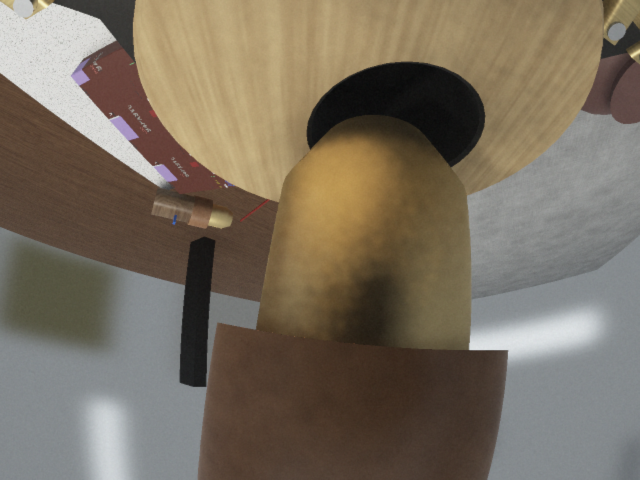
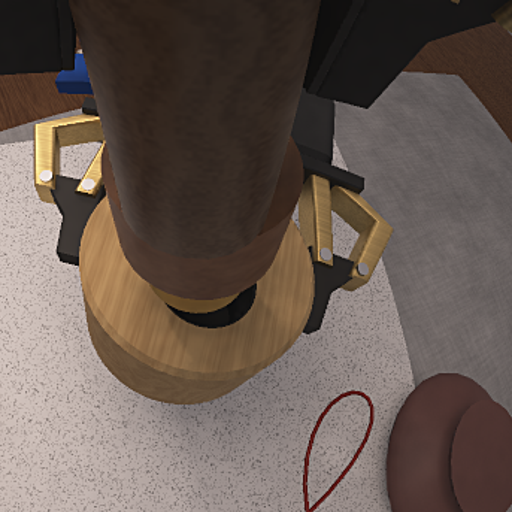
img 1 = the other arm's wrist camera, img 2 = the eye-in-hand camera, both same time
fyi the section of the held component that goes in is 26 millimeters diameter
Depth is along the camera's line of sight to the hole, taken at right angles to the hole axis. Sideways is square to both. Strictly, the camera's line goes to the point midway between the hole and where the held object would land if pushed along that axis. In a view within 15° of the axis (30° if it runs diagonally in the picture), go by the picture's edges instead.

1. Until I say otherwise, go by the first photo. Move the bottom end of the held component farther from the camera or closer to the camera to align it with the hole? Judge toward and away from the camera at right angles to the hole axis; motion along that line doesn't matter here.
closer
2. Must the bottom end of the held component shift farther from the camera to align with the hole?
no
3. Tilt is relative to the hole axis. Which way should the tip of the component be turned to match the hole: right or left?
Left
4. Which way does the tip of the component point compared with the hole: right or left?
Right
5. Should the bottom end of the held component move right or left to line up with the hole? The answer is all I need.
right
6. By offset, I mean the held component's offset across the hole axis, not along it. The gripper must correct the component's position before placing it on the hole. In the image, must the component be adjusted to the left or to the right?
To the right
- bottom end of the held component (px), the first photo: [376, 152]
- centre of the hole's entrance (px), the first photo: [398, 136]
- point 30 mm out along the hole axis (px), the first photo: [428, 342]
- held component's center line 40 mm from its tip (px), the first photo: [348, 434]
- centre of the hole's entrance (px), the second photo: [207, 279]
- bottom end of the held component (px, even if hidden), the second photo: [195, 279]
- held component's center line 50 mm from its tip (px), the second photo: [202, 157]
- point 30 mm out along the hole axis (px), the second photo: [235, 220]
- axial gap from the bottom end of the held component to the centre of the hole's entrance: 1.7 mm
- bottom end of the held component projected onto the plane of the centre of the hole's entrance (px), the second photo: [194, 282]
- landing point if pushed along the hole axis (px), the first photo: [374, 144]
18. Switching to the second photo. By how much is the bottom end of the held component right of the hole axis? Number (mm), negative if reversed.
-3.0
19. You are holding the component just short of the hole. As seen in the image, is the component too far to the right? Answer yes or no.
No
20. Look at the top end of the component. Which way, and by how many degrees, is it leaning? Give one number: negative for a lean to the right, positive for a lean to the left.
+8°
